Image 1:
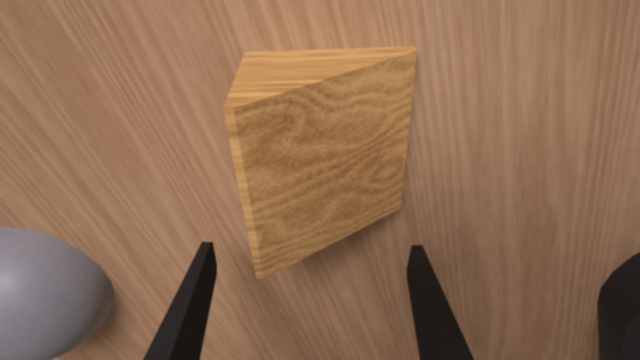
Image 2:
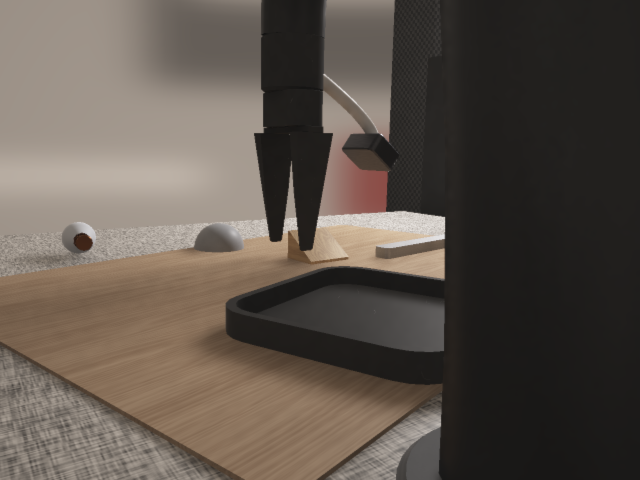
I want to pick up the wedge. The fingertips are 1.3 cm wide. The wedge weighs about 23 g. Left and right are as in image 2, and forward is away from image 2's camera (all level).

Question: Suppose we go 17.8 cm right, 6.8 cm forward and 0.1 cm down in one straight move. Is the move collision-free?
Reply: No
